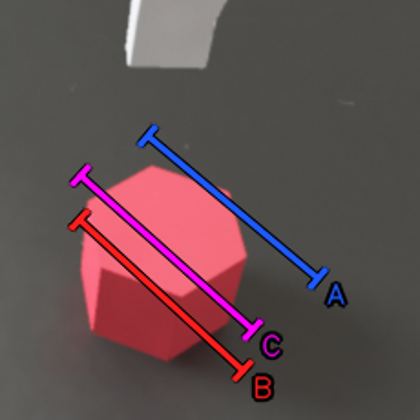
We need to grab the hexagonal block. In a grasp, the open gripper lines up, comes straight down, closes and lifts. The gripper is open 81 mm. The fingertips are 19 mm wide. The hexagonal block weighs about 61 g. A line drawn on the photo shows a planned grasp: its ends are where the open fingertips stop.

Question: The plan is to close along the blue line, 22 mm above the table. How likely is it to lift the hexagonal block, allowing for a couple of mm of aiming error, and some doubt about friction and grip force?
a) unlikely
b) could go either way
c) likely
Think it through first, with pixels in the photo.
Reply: Open fingertips: (147, 135) and (317, 278)
Way in: clear.
The fingers overlap it by 15 mm from their tips.
They only catch its edge, so the first finger pushes it aside.
Answer: a
